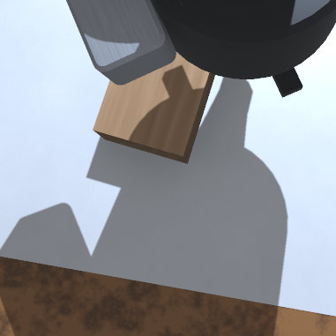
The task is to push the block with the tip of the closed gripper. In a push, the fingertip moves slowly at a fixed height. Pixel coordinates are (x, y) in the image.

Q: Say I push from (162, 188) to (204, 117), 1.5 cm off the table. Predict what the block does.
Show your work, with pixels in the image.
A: In the image, it goes mostly up.
The center of mass is at (158, 97).
The push's line passes right of the center of mass.
Pushing up, right of the center of mass, turns it counterclockwise.
Answer: It slides, and turns counterclockwise by about 40° (seen from above).
